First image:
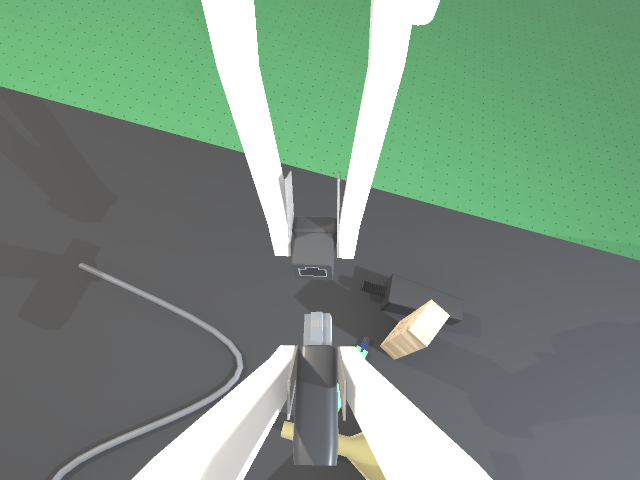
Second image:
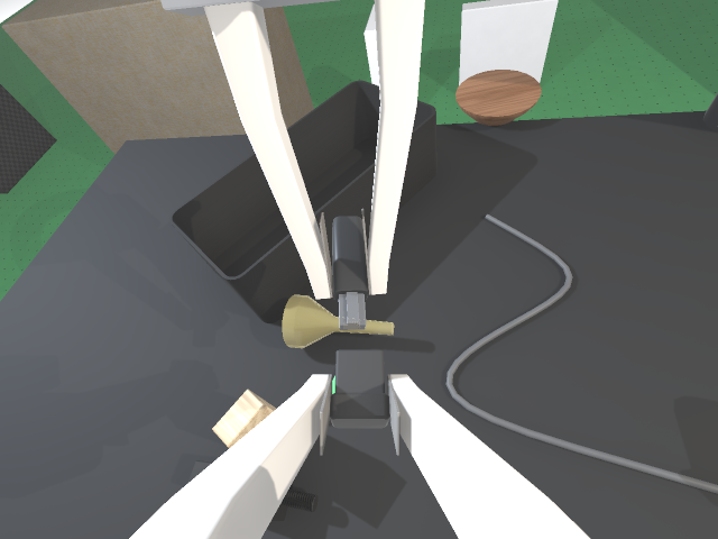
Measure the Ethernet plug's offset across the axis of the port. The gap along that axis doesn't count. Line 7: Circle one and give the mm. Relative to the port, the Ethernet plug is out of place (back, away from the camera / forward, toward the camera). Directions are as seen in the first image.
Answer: Back, away from the camera, 10 mm
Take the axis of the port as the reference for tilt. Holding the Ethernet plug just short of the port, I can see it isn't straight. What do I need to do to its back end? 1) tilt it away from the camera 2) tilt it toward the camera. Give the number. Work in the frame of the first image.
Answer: 1
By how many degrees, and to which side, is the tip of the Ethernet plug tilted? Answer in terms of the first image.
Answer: 3° to the left
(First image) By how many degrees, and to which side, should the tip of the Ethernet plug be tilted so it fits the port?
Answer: 3° to the right
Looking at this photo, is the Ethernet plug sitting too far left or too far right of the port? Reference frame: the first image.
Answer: It's sitting too far right.
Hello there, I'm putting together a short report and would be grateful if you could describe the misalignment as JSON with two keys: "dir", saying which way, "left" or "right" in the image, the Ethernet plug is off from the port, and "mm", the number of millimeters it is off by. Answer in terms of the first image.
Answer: {"dir": "right", "mm": 4}
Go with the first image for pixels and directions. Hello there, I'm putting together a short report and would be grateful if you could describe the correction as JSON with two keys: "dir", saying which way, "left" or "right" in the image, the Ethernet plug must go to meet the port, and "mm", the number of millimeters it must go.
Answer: {"dir": "left", "mm": 4}
